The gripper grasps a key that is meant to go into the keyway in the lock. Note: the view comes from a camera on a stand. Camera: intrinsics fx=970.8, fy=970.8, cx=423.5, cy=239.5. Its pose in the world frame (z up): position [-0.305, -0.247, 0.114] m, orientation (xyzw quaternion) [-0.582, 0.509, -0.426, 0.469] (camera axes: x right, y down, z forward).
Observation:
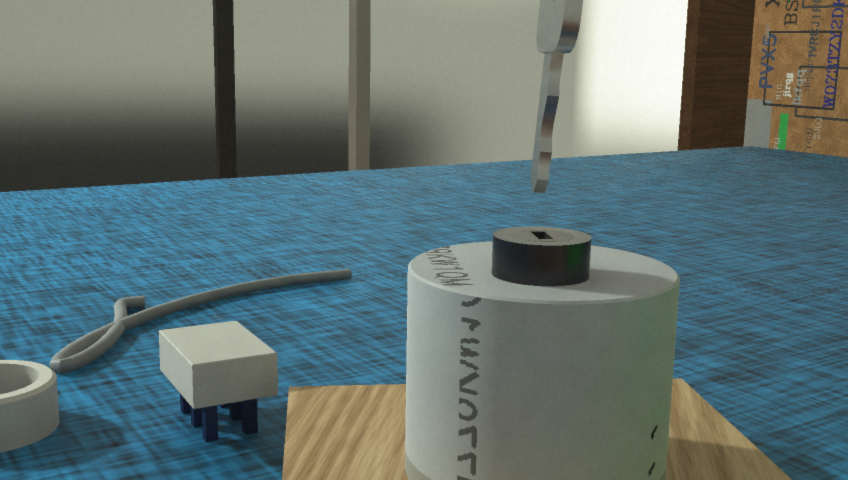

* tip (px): (538, 192)
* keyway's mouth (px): (541, 235)
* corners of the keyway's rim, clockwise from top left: (530, 231), (544, 231), (553, 239), (539, 239)
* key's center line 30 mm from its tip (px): (554, 50)
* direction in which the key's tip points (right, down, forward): [-0.10, 0.98, 0.16]
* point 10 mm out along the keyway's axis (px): (543, 189)
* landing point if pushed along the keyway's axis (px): (536, 234)

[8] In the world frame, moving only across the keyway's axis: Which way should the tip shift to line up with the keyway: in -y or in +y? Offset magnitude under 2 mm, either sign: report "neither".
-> neither

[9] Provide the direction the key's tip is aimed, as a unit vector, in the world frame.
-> [-0.05, 0.07, -1.00]

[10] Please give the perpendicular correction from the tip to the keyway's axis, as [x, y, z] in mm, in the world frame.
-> [-1.1, -1.2, 0.0]

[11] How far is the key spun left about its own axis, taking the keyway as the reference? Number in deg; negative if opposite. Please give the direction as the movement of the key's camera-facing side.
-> 2

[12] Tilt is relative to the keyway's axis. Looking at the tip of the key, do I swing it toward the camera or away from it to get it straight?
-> Away

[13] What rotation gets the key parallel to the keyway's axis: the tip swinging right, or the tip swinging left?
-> right

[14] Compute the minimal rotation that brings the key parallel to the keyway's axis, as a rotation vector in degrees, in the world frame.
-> [-4, -3, 0]
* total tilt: 5 degrees
